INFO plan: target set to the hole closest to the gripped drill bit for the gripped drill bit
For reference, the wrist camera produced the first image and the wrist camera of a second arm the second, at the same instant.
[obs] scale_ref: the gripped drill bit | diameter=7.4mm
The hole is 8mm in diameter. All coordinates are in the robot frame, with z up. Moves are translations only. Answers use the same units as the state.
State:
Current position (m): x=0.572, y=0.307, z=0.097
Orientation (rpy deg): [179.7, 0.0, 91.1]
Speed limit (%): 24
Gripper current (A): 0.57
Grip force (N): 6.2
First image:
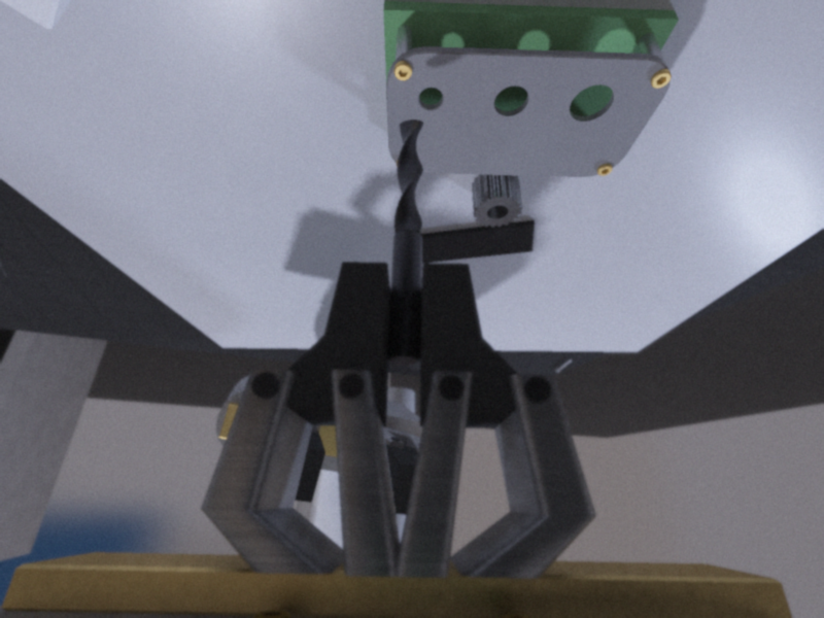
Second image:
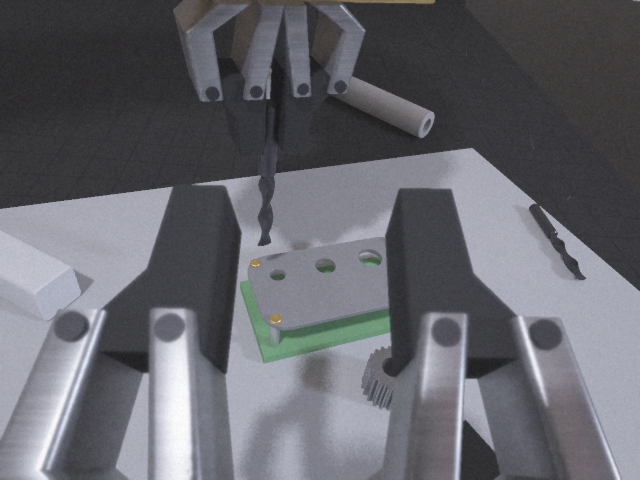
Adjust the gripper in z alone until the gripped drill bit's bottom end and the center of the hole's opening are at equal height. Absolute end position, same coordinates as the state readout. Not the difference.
x=0.572, y=0.307, z=0.079
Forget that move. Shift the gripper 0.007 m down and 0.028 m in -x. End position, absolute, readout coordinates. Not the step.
x=0.544, y=0.307, z=0.090
